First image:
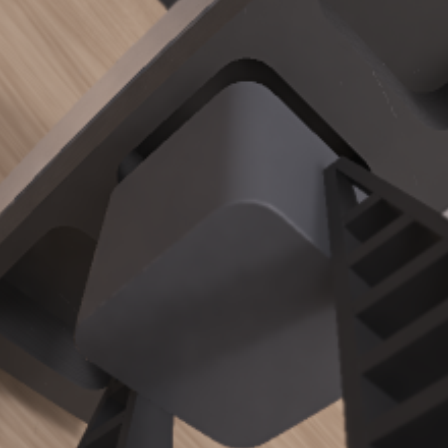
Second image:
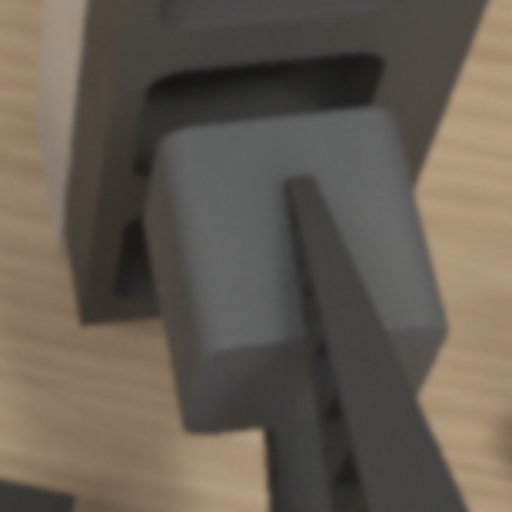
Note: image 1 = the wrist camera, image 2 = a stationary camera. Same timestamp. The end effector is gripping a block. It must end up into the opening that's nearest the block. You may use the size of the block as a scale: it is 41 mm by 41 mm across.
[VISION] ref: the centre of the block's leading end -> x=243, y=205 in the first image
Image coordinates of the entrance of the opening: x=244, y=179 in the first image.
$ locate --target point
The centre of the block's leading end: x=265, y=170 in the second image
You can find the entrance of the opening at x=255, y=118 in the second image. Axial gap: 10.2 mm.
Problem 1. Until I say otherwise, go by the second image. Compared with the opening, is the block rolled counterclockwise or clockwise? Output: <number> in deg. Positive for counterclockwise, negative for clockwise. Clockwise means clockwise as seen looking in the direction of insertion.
0

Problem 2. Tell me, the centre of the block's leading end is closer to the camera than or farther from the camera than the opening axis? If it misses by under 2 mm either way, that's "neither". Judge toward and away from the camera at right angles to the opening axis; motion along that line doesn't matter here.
neither

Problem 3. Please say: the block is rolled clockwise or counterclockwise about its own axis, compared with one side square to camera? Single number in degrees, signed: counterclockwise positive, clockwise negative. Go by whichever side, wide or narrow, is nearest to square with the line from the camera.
-12

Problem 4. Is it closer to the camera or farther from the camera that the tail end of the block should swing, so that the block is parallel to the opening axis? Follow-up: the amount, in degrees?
0°
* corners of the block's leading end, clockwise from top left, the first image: x=97, y=203, x=247, y=67, x=389, y=207, x=241, y=315
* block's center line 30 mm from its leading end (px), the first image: x=243, y=307
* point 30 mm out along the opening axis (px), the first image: x=244, y=268
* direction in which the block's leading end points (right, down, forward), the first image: [0.00, -0.57, 0.82]
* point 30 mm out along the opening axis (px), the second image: x=289, y=275
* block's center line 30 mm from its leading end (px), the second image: x=301, y=331
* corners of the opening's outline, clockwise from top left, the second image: x=148, y=74, x=391, y=48, x=354, y=158, x=130, y=182
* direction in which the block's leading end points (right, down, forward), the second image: [-0.13, -0.83, 0.55]
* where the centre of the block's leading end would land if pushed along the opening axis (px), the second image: x=254, y=118
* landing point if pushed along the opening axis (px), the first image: x=244, y=178

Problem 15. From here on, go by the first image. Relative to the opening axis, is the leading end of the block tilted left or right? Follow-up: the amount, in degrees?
0°

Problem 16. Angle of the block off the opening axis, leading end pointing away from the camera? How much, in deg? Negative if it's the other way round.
0
